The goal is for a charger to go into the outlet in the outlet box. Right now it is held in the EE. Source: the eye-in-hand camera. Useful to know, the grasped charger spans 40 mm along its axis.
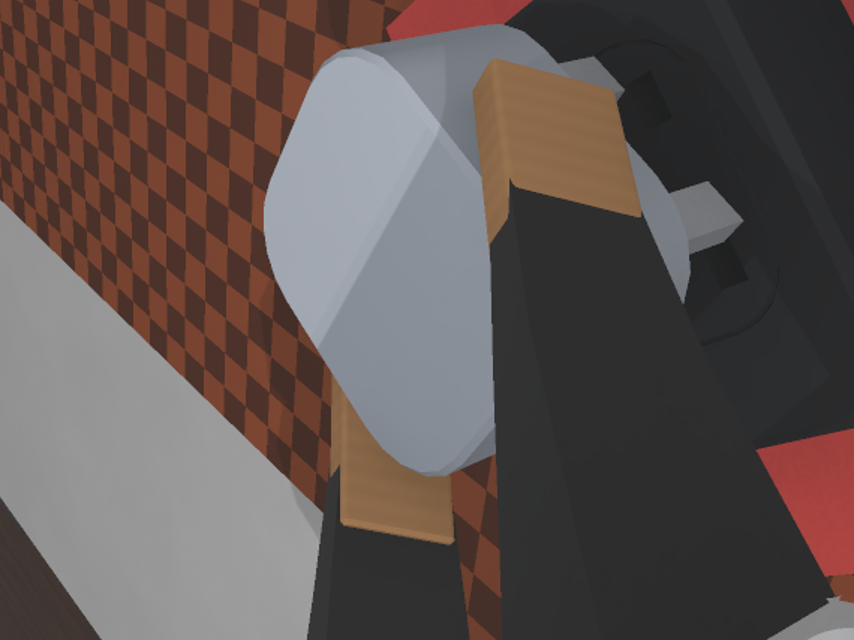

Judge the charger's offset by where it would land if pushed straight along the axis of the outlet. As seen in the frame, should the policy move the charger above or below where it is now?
Below
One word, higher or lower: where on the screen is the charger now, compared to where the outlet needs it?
higher
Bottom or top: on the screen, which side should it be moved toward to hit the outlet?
bottom
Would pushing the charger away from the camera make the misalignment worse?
No
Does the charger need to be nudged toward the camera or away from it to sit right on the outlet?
Away from it
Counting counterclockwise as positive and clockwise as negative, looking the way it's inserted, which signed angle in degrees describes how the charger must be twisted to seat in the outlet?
-20°
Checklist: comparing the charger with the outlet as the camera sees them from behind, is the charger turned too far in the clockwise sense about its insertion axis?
No
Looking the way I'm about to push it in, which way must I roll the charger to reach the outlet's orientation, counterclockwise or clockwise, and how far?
Clockwise, 20°.
